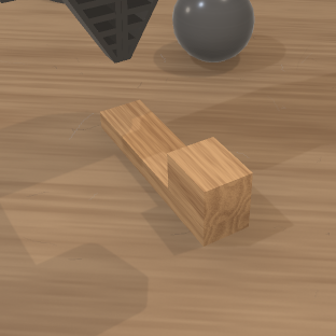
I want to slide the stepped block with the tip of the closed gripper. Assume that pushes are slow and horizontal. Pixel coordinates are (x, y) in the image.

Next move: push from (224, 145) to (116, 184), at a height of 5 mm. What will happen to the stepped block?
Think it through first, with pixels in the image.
In the image, it goes mostly left.
The center of mass is at (181, 170). Projected to the push's height, it's at (181, 181).
The push's line passes above the center of mass.
Pushing left, above the center of mass, turns it counterclockwise.
Answer: It slides, and turns counterclockwise by about 55° (seen from above).
